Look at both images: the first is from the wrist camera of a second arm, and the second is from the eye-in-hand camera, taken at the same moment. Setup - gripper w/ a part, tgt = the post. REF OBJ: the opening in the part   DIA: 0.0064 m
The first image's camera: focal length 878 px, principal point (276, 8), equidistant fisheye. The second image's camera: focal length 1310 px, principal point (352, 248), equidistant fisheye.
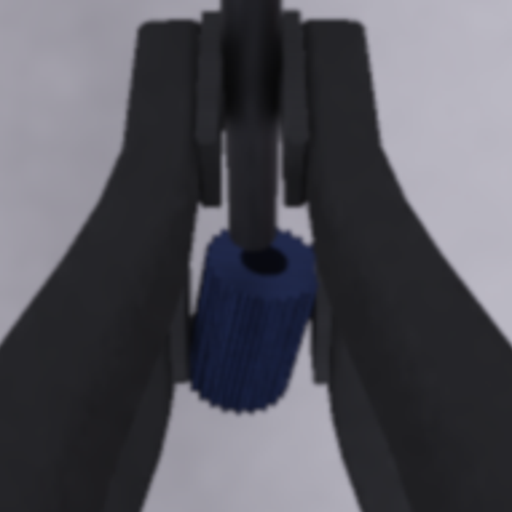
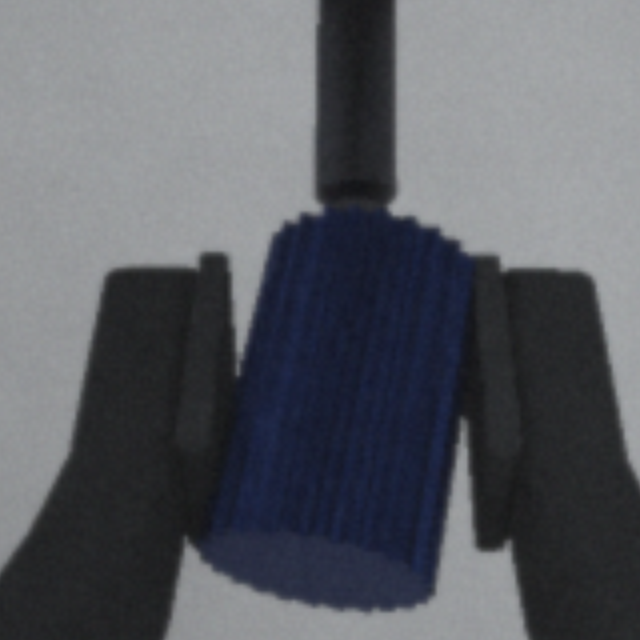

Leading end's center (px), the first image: (264, 259)
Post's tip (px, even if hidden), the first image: (252, 236)
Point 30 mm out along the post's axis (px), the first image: (254, 357)
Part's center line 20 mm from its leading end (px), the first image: (239, 361)
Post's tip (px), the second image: (355, 208)
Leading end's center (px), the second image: (375, 267)
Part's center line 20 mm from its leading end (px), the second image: (323, 530)
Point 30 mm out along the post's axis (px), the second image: (353, 629)
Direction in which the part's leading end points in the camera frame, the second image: [0.18, -0.84, 0.52]
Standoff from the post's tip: 0.5 cm
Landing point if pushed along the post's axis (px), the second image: (375, 207)
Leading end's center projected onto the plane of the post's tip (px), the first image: (264, 238)
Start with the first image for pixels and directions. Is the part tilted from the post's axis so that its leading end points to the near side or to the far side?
Far side
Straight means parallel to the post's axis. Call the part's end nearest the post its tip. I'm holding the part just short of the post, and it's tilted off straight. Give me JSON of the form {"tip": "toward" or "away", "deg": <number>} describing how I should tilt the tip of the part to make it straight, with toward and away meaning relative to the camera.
{"tip": "toward", "deg": 12}
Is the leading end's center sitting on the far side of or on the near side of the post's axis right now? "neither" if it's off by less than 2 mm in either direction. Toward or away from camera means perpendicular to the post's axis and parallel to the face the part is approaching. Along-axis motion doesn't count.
neither
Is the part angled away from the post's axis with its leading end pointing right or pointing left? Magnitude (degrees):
Right, 10°
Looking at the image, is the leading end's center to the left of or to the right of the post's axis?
Right
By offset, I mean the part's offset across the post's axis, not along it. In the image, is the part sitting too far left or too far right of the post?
Right
